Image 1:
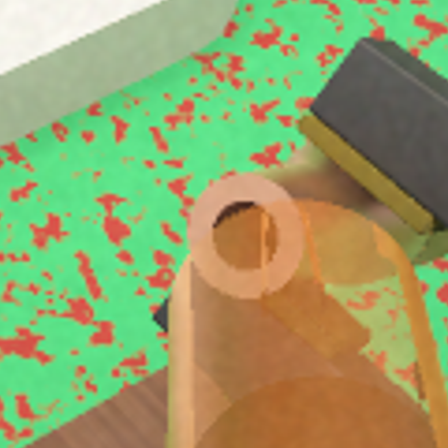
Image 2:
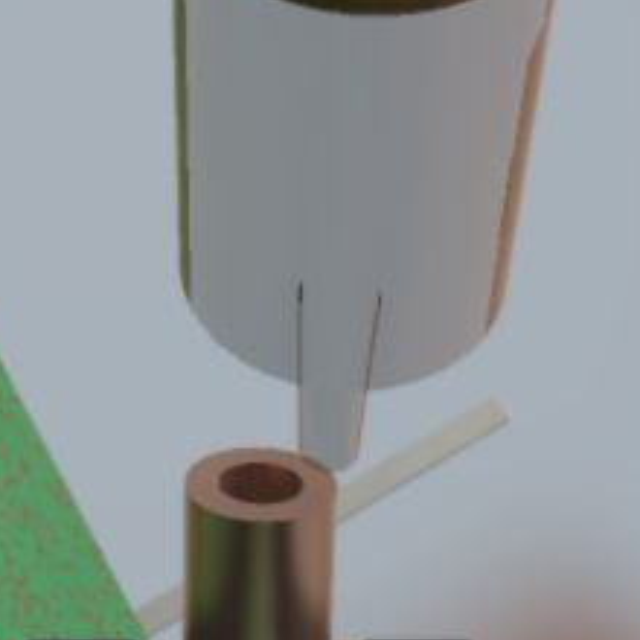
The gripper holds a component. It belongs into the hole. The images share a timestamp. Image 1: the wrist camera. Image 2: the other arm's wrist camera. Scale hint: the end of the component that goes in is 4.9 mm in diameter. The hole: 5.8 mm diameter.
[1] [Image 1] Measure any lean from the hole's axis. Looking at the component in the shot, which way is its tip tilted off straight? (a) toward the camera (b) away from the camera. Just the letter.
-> b
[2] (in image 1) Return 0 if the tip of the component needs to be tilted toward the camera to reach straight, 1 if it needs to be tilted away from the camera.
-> 0
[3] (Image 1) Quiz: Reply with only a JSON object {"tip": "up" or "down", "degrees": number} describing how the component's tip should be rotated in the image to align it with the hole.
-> {"tip": "down", "degrees": 22.7}
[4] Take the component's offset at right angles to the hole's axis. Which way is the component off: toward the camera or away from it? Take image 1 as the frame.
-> Toward the camera, 5.0 mm.
